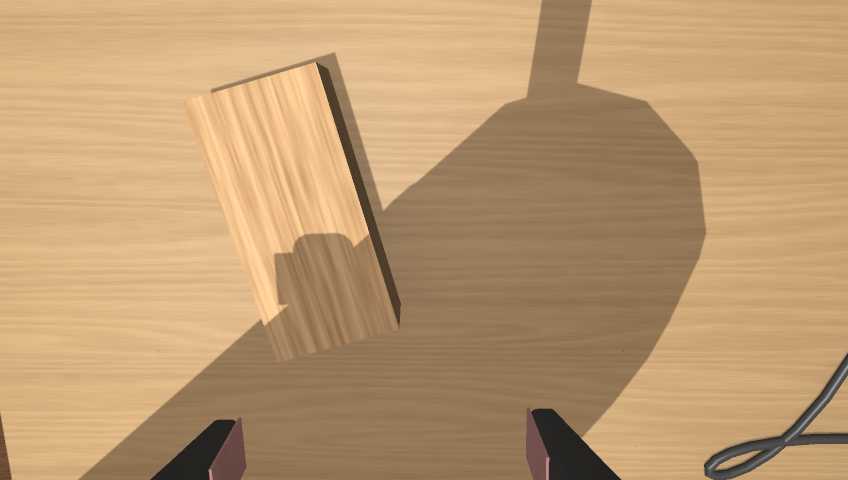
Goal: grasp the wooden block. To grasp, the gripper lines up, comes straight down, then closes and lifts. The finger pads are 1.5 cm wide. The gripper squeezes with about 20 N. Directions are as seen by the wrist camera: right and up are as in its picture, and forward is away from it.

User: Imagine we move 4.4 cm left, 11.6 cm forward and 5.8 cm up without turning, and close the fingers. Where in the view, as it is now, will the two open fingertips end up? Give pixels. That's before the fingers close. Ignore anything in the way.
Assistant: (231, 234) and (392, 229)

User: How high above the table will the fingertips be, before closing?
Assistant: 1.9 cm

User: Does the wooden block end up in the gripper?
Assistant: Yes.

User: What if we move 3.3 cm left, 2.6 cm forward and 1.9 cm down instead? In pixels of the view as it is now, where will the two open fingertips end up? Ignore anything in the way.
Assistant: (168, 470) and (410, 461)
